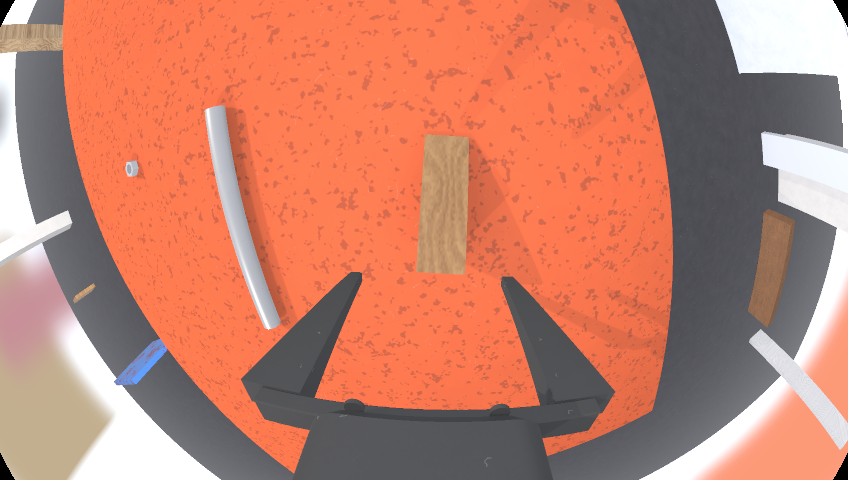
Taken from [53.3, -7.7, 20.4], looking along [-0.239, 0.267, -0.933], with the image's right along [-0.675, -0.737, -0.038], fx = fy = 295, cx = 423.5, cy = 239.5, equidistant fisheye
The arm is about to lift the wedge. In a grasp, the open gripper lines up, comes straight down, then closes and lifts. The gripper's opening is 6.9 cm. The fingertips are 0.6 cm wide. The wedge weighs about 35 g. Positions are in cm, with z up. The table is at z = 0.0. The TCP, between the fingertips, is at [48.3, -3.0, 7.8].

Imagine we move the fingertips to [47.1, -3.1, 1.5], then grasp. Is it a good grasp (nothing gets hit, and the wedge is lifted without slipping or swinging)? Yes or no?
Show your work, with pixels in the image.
Open fingertips: [395, 245] and [493, 248]
Their height above the table: 1.5 cm
Way in: clear.
The fingers overlap it by 3.1 cm from their tips.
Width at the pads: 2.9 cm
Once gripped, the pads press on it head-on.
Weight: about 35 g
Center of mass: [442, 214], 2.4 cm horizontally from the middle of where it's gripped
The pads can hold that.
Answer: Yes

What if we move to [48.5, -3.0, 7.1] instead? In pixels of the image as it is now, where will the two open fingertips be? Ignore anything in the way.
[361, 267] and [496, 271]

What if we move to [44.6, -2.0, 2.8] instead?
[406, 287] and [505, 289]

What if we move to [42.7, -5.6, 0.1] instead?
[462, 258] and [548, 259]

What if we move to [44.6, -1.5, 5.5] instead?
[398, 313] and [508, 315]
